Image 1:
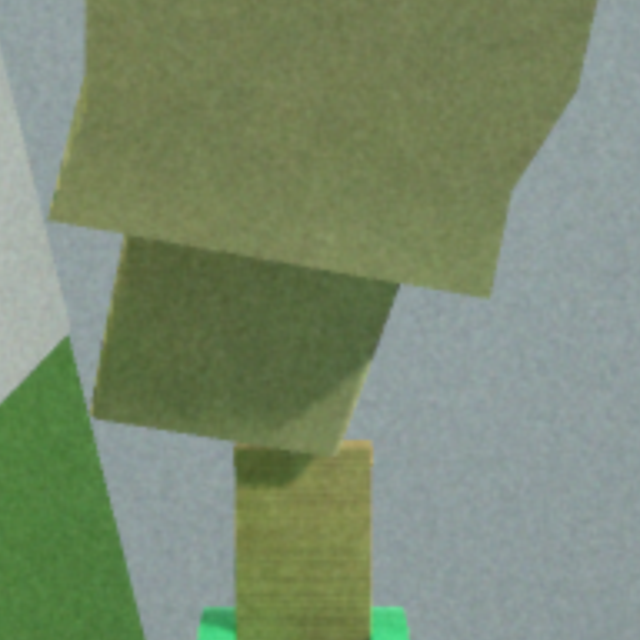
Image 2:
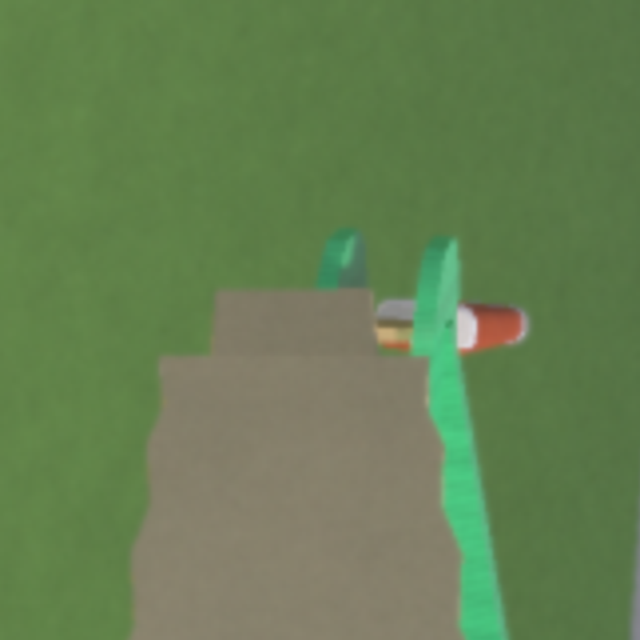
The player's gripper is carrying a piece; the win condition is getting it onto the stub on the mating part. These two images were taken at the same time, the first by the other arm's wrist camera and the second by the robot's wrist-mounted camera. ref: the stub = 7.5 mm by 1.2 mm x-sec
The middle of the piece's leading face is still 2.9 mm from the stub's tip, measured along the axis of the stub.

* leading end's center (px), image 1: (218, 391)
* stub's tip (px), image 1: (303, 444)
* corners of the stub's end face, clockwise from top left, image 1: (235, 440), (371, 440), (372, 448), (233, 448)
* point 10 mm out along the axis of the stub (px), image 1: (303, 264)
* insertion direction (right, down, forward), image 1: [0.00, 0.99, 0.11]
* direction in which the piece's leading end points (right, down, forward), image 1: [-0.22, 0.81, 0.55]
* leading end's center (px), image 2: (294, 324)
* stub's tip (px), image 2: (353, 331)
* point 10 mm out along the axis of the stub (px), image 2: (332, 333)
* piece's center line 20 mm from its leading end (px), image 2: (295, 456)
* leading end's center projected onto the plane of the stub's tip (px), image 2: (300, 324)
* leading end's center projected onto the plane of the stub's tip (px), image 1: (218, 442)
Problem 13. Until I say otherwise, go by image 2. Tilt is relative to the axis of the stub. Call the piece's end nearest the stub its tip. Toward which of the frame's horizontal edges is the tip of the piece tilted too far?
Toward the top edge
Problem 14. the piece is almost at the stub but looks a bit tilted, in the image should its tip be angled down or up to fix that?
its tip should be angled down.
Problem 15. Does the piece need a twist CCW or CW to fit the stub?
It needs a 2.7° twist CW.
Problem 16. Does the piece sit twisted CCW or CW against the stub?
It sits twisted 2.7° CCW.
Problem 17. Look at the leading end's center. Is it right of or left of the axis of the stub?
left
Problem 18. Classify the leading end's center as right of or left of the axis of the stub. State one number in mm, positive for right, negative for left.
-5
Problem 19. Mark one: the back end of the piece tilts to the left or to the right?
right
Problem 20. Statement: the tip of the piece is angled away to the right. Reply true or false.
false
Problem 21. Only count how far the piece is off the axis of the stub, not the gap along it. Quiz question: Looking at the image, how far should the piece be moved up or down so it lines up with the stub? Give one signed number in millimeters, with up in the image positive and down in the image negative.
-1 mm
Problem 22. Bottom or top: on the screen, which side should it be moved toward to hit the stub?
bottom
